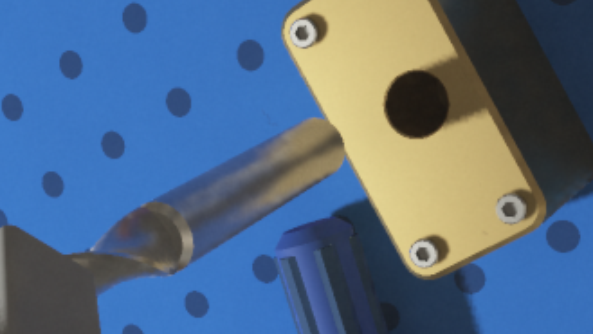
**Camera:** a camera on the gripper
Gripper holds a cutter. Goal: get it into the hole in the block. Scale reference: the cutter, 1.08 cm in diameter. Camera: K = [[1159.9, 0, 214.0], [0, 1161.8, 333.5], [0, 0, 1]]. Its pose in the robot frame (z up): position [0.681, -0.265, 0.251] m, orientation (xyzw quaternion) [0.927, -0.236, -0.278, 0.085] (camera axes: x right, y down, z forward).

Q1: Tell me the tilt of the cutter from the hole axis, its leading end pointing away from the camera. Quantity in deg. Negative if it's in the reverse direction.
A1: -4
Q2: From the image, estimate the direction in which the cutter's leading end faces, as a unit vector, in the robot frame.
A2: [0.08, 0.06, -0.99]
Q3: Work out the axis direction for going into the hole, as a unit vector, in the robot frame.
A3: [0.00, 0.00, -1.00]
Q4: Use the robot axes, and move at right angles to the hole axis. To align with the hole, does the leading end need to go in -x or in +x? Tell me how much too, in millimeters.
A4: 15.1 mm +x
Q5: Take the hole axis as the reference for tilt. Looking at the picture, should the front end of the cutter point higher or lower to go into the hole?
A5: lower
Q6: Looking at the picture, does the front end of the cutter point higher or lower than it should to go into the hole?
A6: higher
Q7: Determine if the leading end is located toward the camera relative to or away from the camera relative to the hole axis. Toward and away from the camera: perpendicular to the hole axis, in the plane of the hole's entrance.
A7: away
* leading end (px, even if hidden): [319, 146]
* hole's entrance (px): [415, 104]
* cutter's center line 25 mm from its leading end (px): [252, 185]
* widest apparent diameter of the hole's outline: 66 px
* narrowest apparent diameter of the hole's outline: 62 px
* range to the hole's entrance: 21.5 cm
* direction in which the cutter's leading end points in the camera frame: [0.50, -0.38, 0.78]
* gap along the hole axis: 11.4 mm
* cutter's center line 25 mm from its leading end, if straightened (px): [257, 170]
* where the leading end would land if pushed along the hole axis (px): [344, 136]
